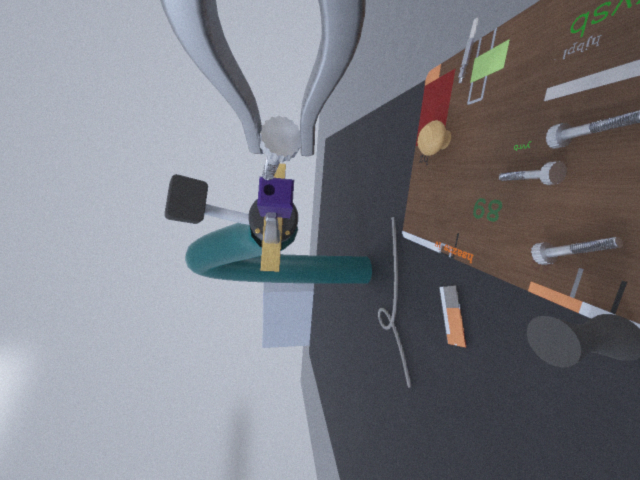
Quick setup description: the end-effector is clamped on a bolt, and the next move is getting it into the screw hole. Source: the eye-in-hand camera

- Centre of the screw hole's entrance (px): [269, 189]
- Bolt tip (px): [268, 174]
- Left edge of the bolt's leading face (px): [262, 174]
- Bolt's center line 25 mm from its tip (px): [273, 159]
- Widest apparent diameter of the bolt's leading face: 12 px
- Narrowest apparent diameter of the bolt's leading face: 11 px
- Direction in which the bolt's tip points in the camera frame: [-0.29, 0.09, 0.95]
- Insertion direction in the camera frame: [-0.14, 0.11, 0.98]
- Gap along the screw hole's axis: 18.3 mm
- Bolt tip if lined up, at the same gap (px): [268, 181]
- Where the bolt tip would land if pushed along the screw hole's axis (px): [268, 183]
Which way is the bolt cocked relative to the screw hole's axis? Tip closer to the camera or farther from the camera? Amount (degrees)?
2° farther
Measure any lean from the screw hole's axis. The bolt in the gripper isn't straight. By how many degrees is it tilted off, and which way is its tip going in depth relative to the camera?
2°, tip away from the camera
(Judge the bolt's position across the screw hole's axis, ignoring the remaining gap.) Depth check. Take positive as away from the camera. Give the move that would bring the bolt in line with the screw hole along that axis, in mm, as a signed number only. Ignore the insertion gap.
-4.7
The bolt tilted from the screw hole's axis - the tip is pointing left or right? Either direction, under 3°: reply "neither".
Left
